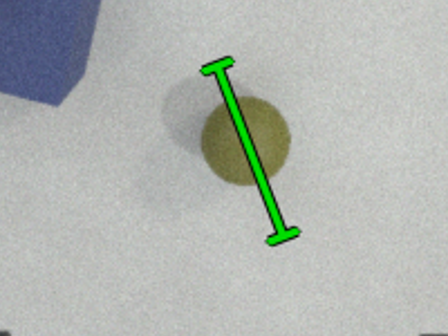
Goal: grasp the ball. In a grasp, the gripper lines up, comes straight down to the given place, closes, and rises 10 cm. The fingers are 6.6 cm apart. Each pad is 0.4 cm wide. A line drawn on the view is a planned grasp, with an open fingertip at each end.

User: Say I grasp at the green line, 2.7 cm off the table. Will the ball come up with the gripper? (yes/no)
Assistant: no
